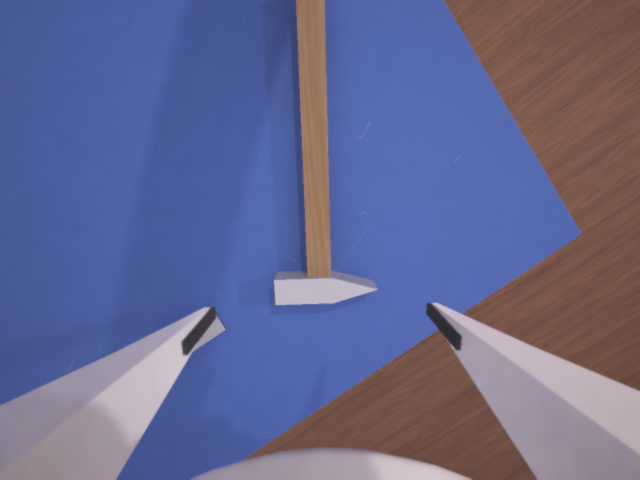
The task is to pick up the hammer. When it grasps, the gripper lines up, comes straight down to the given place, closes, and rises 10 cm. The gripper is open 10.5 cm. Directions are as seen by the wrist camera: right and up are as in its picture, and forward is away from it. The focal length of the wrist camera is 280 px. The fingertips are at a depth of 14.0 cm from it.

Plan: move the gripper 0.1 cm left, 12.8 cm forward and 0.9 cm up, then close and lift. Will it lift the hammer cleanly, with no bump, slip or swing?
Yes

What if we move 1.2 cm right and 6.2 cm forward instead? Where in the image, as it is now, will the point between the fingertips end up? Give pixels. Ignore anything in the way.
(337, 288)

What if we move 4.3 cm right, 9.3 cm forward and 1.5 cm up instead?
(371, 263)
